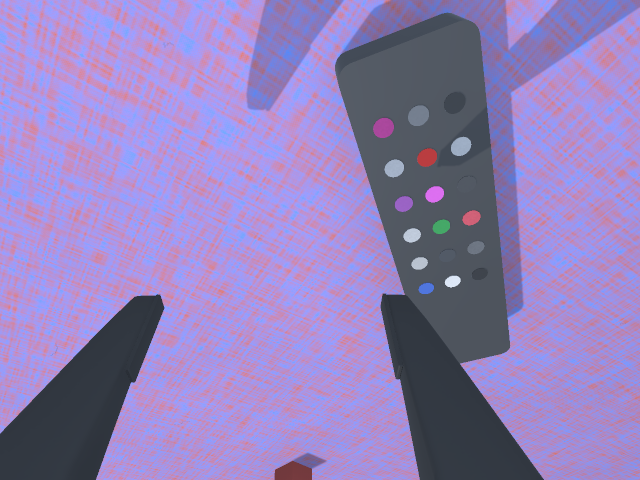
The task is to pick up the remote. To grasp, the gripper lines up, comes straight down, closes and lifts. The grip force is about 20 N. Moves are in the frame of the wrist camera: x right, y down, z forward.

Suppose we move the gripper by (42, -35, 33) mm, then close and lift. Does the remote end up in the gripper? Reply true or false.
false

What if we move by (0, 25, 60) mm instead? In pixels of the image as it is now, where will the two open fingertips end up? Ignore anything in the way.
(214, 334) and (361, 333)
